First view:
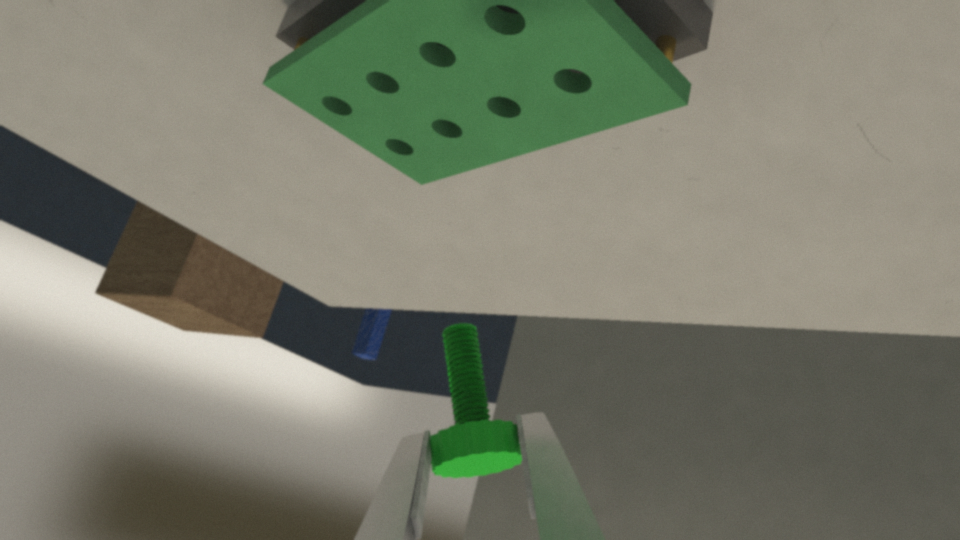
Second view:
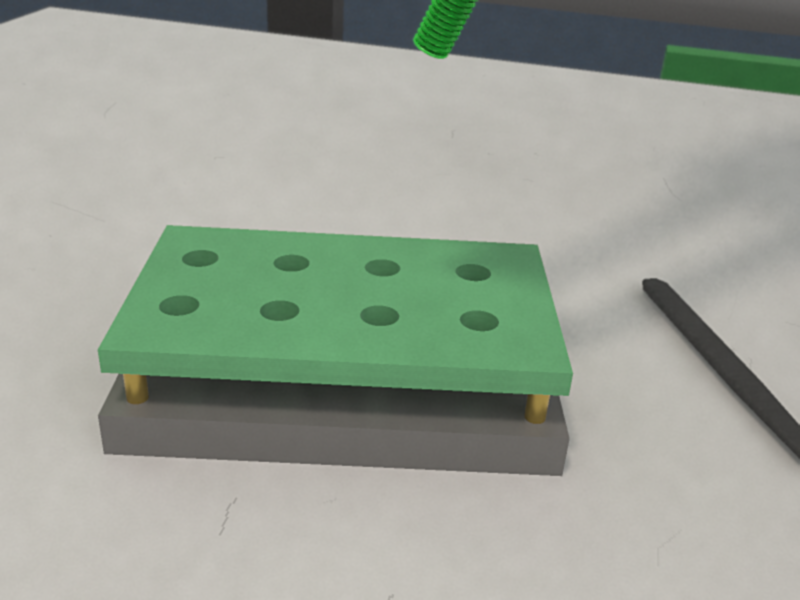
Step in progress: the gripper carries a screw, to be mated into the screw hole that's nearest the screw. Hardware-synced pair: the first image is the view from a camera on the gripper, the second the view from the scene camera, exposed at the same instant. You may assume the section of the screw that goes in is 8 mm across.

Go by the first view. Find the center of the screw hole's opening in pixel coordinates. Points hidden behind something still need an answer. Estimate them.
[503, 107]
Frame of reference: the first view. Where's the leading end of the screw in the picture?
[459, 330]
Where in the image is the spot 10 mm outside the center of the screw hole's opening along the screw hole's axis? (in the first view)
[494, 139]
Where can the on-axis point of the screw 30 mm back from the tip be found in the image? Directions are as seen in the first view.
[478, 463]
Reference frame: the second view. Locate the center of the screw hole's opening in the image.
[379, 315]
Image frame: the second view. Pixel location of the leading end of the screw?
[430, 48]
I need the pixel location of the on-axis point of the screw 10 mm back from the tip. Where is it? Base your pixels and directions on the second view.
[452, 4]
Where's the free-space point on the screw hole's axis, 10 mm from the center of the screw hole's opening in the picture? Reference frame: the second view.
[381, 278]
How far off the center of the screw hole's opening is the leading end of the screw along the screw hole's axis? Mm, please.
63.2 mm
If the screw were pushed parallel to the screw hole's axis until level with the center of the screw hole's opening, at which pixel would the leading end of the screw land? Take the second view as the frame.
[411, 315]
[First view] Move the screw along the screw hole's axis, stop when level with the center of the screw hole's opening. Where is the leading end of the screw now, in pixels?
[522, 98]
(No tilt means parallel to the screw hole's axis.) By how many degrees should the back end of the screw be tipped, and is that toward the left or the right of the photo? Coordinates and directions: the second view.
22.0°, toward the left.
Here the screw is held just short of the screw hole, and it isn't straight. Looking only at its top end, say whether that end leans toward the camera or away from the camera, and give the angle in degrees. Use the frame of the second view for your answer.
Toward the camera, 10.2°
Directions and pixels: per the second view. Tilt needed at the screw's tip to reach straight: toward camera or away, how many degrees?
Toward, 10.2°
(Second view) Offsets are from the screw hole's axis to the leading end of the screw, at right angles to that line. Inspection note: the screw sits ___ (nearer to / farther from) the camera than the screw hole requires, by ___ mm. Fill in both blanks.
Farther from, 0.7 mm
